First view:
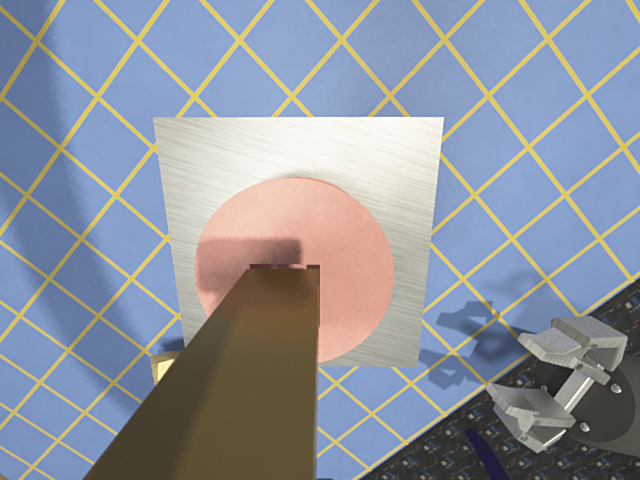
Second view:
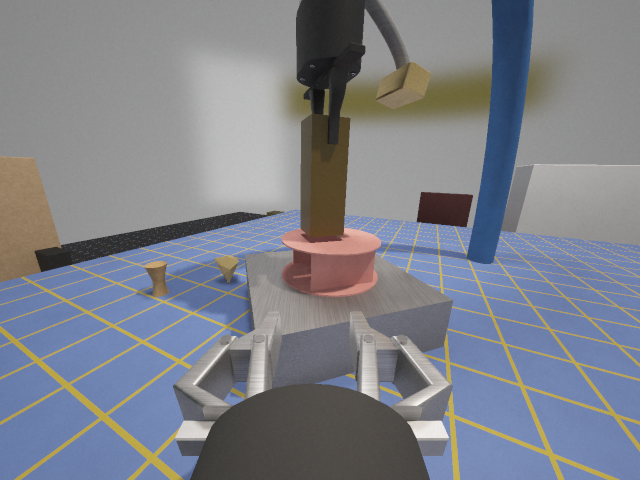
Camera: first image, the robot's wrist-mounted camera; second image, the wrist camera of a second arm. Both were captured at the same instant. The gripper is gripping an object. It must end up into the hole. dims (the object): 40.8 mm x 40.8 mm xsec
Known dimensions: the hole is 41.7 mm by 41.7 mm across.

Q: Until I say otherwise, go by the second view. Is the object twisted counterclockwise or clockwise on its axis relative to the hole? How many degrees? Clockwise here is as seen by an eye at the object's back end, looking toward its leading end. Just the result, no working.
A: 0°
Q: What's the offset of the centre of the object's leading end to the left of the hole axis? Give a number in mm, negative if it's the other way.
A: 0
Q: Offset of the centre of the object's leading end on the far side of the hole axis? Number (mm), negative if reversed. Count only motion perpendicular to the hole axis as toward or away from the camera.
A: 0
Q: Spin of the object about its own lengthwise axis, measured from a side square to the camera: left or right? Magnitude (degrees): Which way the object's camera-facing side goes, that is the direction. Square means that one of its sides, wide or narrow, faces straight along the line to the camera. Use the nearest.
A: Right, 20°
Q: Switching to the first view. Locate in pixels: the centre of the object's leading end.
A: (284,302)
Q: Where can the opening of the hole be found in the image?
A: (285,296)
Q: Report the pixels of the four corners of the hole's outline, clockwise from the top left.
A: (249,264), (320,264), (319,327), (253,327)
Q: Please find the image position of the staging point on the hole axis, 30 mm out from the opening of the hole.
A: (277,323)
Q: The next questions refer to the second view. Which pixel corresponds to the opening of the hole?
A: (321,237)
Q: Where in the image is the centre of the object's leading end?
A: (321,231)
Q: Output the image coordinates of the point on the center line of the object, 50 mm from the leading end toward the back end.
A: (322,189)
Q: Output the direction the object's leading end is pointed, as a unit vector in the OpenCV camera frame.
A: [-0.03, 0.96, 0.28]
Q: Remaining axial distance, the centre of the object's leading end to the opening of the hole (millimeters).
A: 7 mm
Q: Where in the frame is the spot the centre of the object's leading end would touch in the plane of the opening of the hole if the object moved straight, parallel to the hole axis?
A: (320,237)
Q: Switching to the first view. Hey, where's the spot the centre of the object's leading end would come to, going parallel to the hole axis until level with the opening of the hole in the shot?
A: (285,296)
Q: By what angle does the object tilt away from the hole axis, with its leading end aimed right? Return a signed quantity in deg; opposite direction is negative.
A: 0
